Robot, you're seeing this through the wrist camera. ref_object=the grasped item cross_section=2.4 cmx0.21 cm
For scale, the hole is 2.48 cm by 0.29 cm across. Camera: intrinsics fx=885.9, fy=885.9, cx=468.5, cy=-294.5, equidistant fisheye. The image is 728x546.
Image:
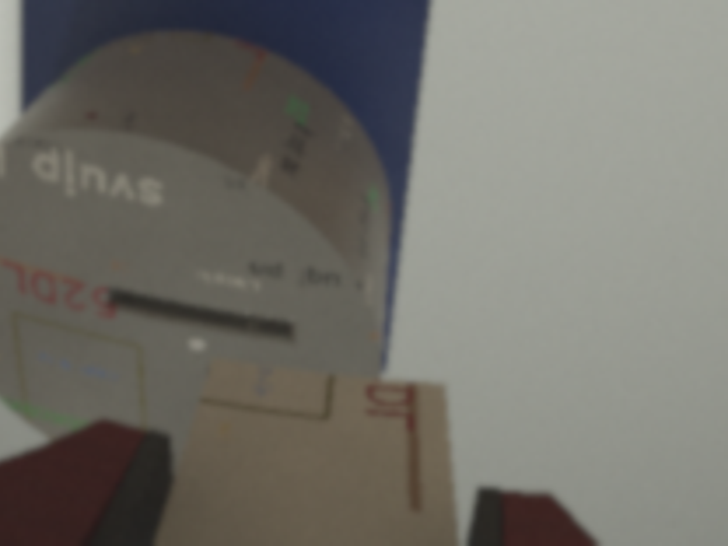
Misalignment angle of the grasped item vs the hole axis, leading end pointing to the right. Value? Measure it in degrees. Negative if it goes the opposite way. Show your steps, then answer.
Leading end at (328, 379)
20 mm back along its center line: (314, 511)
If it were straight, that would be at (310, 515)
The difference has a component of 2.2 px to the right
At about 11.81 px/mm, that's 2.2 / 11.81 = 0.2 mm
Its back end leans asin(0.2 / 20) = 1° that way, so its leading end points to the left
=> -1
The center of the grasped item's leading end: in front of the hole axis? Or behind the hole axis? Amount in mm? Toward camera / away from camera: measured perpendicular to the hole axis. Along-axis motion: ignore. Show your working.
Leading end at (328, 379), hole at (197, 316)
Gap along the axis ≈ 21.3 mm
Pushed straight in, it lands at (343, 272)
Its miss has a component of 81.7 px toward the viewer
Scale that way ≈ 5.8 px/mm
Offset = 81.7 / 5.8 = 14.1 mm
=> 14.1 mm in front
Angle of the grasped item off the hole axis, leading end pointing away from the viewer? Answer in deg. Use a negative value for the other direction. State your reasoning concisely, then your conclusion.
Leading end at (328, 379)
20 mm back along its center line: (314, 511)
If it were straight, that would be at (310, 515)
The difference has a component of 5.0 px toward the viewer
At about 6.58 px/mm, that's 5.0 / 6.58 = 0.8 mm
Its back end leans asin(0.8 / 20) = 2° that way, so its leading end points away from the viewer
=> 2
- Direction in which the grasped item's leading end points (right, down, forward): [-0.07, 0.07, 1.00]
